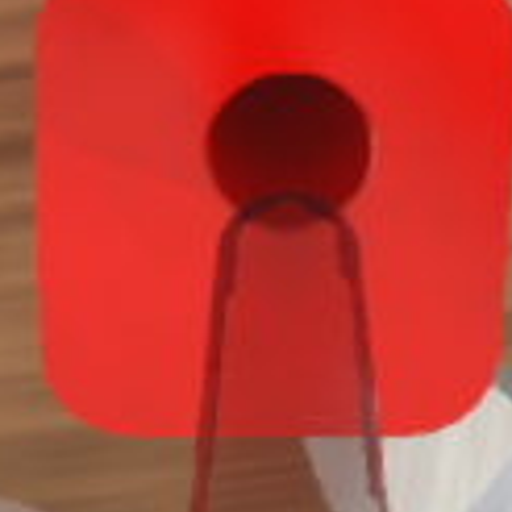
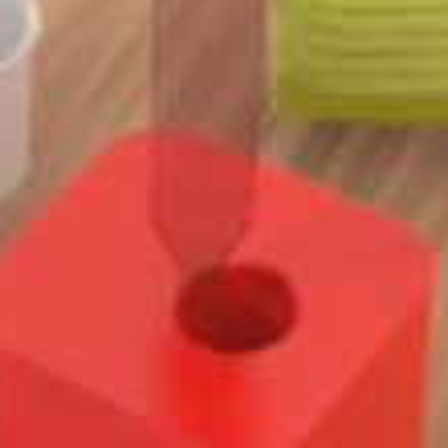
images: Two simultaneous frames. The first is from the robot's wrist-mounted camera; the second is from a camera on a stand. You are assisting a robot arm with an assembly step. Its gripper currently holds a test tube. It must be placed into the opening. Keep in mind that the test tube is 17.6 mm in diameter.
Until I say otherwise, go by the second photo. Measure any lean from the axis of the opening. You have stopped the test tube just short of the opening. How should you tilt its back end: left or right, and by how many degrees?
Left, 3°
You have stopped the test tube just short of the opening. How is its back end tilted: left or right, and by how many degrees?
Right, 3°
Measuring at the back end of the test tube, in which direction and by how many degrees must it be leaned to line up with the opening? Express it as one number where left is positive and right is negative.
+3°
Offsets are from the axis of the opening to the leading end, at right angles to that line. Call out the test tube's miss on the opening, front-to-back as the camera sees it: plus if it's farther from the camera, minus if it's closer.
+4.4 mm
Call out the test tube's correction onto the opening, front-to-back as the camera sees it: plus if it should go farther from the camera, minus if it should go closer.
-4.4 mm
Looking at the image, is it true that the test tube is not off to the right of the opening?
Yes
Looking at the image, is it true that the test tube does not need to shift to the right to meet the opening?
No
